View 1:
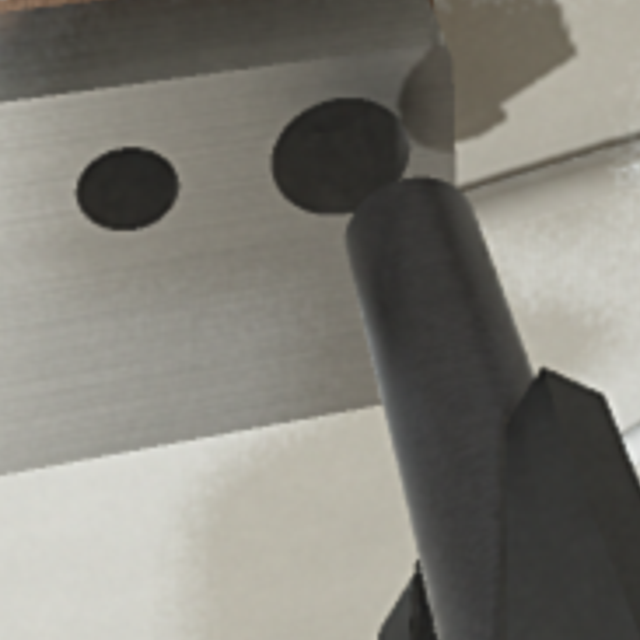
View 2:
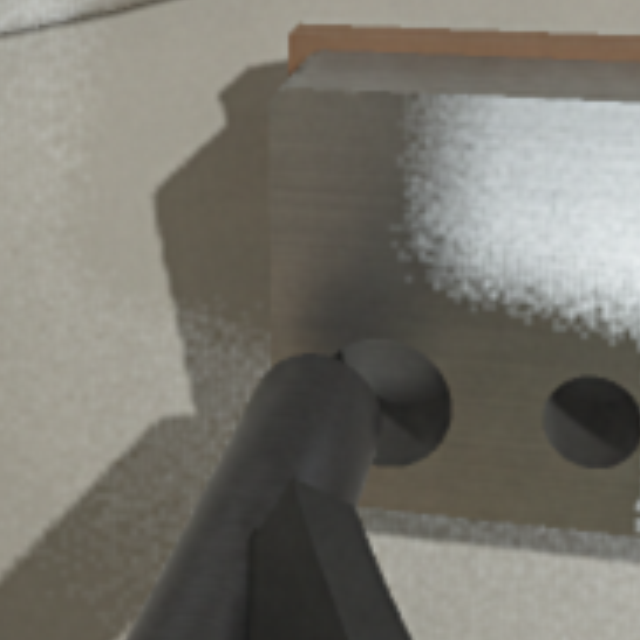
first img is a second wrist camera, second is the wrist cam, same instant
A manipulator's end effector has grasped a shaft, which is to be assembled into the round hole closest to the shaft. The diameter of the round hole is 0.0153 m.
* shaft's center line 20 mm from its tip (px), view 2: (280, 501)
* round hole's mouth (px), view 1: (341, 157)
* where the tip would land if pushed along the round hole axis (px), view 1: (392, 172)
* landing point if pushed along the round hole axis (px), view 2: (333, 373)
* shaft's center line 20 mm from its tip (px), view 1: (447, 352)
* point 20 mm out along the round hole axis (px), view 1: (371, 275)

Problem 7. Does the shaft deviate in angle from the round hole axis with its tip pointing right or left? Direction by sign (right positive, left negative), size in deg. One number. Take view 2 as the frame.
0

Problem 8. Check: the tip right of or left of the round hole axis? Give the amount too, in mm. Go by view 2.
6 mm left
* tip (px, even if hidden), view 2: (319, 408)

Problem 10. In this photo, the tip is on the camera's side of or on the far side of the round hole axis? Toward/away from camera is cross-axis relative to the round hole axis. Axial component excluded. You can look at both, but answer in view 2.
camera's side
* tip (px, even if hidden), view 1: (407, 221)
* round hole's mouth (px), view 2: (383, 403)
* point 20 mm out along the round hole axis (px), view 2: (354, 491)

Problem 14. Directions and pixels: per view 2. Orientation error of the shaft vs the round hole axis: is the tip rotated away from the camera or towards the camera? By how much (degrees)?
0 degrees

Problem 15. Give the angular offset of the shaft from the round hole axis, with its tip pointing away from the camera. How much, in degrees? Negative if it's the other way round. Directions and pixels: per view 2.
0
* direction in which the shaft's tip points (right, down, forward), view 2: [0.23, -0.15, 0.96]
